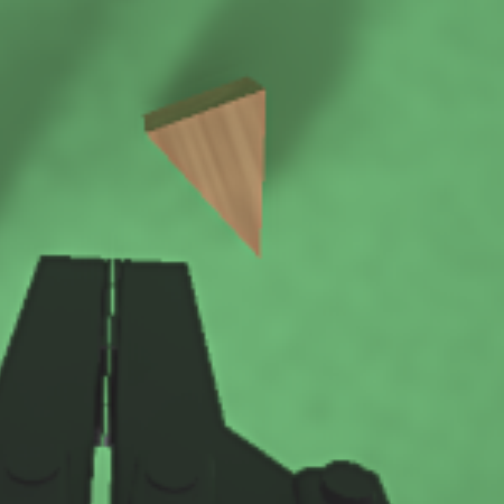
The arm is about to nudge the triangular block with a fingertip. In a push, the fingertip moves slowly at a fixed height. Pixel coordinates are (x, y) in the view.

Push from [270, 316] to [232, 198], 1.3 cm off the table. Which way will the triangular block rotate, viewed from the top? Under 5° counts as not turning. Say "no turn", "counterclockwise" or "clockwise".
no turn
